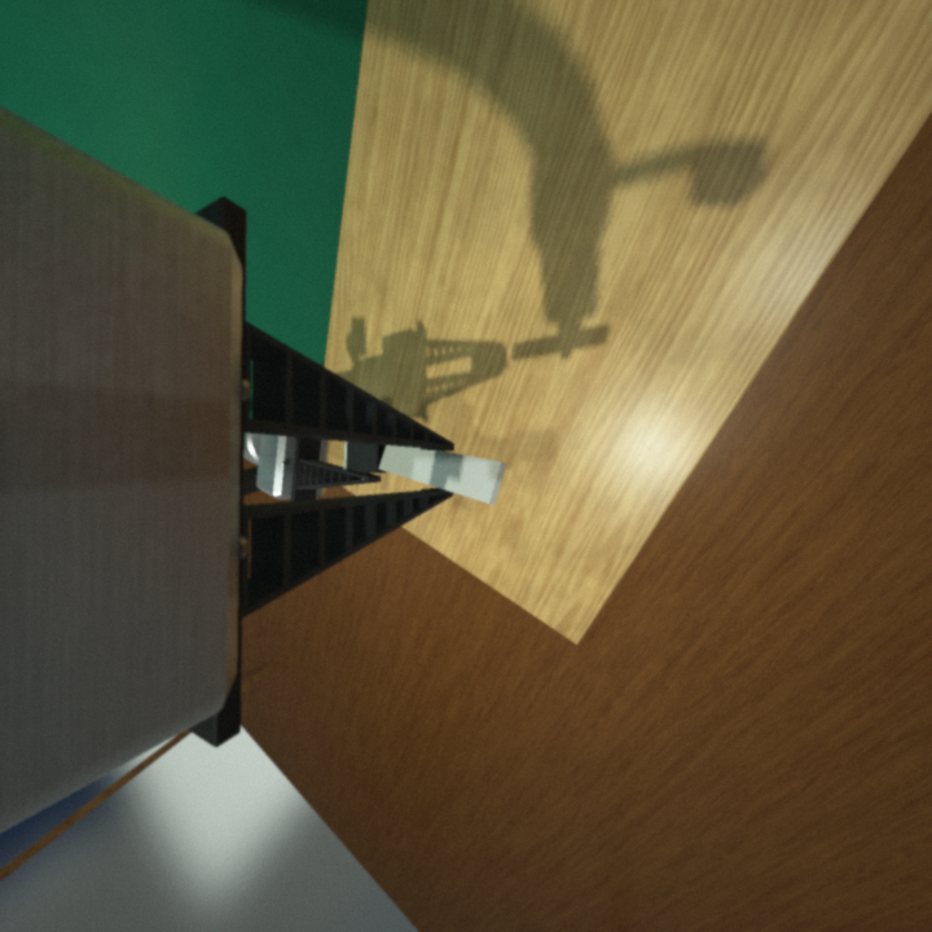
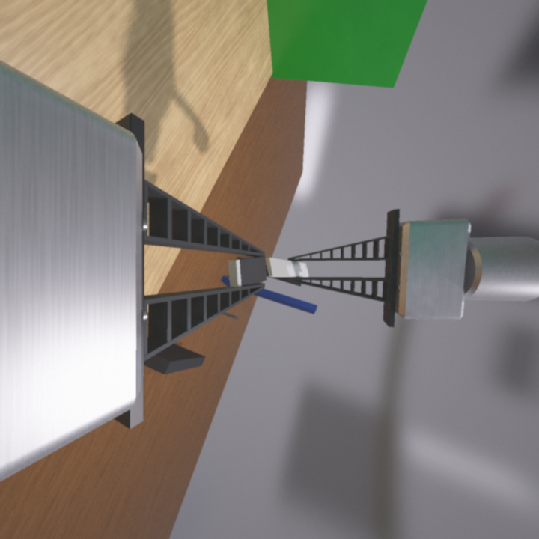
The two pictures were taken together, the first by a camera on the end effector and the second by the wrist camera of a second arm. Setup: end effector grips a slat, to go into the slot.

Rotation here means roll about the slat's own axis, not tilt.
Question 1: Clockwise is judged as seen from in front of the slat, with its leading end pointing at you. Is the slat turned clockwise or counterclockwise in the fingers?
Counterclockwise
